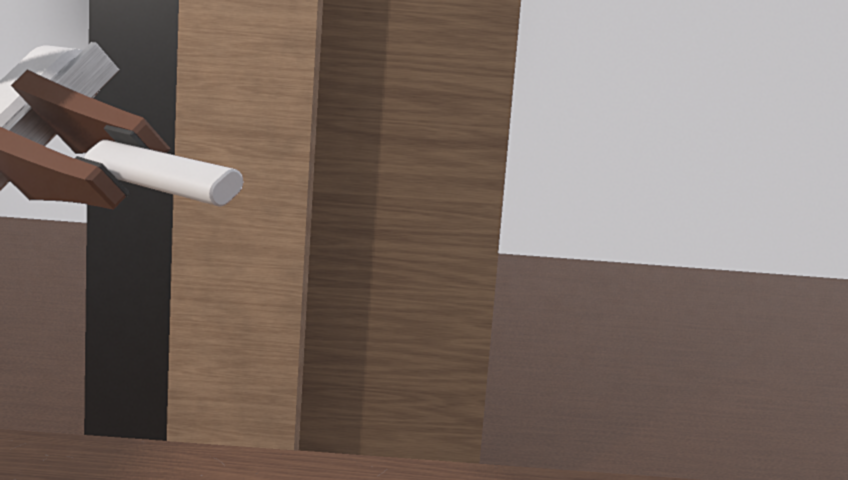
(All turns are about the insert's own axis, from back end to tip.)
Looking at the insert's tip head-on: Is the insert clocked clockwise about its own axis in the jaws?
yes
